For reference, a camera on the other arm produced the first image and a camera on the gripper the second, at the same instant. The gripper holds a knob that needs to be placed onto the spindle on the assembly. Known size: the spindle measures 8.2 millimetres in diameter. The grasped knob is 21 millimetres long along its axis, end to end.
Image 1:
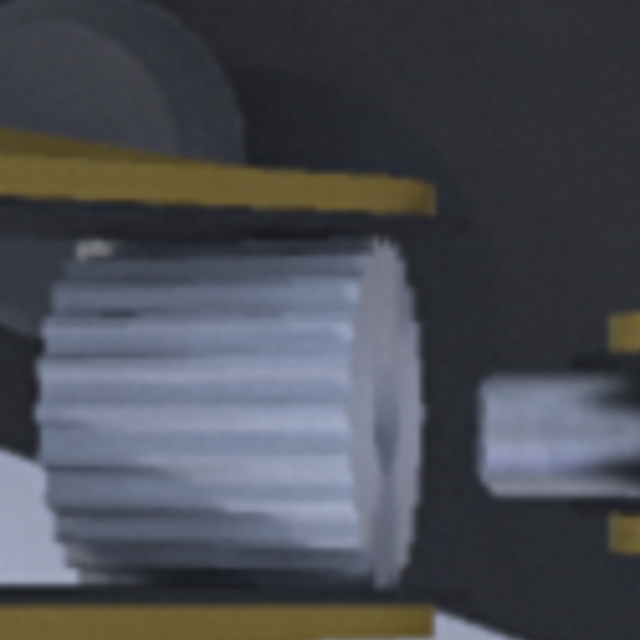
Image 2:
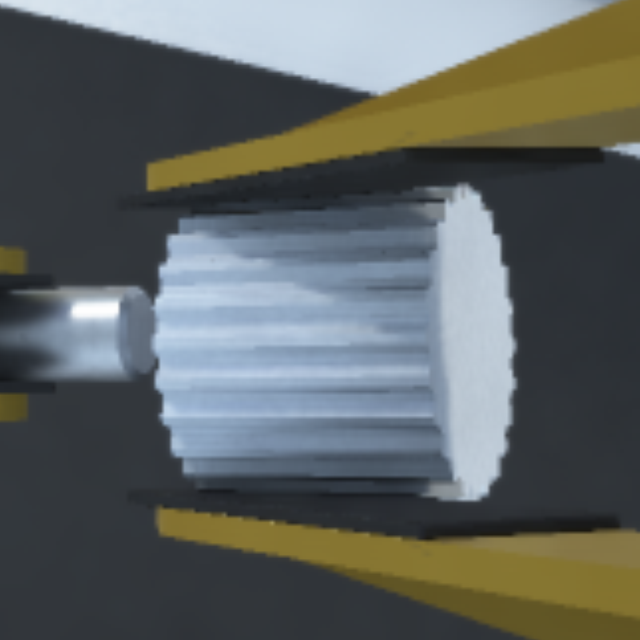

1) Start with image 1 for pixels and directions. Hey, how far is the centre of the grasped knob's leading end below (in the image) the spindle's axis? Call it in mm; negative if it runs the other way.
-1
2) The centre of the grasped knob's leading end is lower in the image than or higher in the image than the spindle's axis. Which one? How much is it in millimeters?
higher, 1 mm
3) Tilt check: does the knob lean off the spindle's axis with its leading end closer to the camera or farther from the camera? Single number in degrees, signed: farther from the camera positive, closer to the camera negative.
0
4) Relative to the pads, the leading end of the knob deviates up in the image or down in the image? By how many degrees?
0°
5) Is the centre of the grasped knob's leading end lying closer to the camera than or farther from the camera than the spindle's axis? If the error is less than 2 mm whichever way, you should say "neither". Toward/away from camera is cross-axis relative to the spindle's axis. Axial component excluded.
neither
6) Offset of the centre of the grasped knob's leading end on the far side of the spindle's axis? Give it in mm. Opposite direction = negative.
-1
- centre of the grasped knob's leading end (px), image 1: (386, 412)
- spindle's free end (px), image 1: (485, 433)
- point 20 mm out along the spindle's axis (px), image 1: (197, 433)
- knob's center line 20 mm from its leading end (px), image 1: (104, 413)
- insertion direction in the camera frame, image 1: [0.92, -0.01, -0.39]
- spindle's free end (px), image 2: (143, 333)
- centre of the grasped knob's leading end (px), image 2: (211, 347)
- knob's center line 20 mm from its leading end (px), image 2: (461, 342)
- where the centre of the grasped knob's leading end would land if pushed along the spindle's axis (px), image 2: (138, 349)
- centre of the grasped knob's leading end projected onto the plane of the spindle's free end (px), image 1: (482, 412)
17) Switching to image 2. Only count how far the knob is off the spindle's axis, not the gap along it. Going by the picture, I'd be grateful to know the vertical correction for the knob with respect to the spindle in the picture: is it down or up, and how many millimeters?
Up, 1 mm
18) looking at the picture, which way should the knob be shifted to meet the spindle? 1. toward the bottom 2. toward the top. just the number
2
